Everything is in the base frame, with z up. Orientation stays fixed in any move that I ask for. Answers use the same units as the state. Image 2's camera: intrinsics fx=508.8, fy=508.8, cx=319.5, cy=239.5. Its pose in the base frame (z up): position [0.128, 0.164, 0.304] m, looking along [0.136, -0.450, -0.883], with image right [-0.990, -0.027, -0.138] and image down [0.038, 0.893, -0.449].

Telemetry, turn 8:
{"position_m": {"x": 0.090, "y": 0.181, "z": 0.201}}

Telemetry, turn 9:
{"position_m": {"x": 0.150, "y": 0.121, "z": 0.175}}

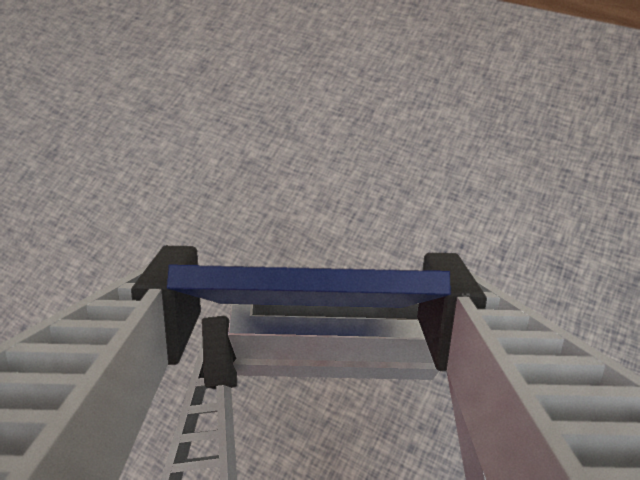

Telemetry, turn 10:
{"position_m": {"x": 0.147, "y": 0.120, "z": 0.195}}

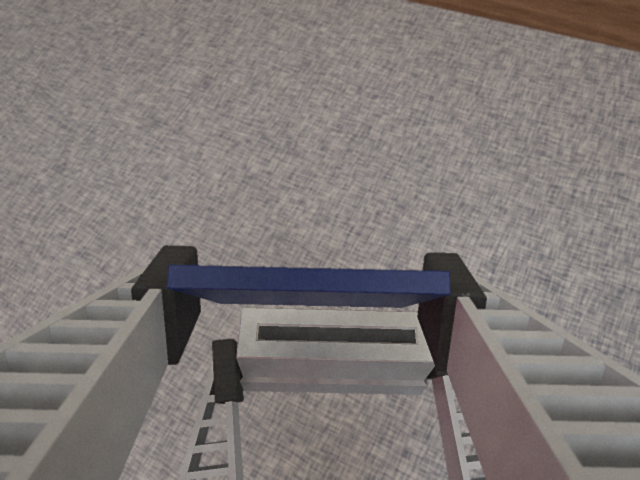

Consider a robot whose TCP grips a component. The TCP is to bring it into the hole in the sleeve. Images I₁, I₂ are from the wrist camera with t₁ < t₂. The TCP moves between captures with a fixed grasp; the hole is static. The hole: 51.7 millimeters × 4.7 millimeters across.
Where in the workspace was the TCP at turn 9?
{"x": 0.150, "y": 0.121, "z": 0.175}
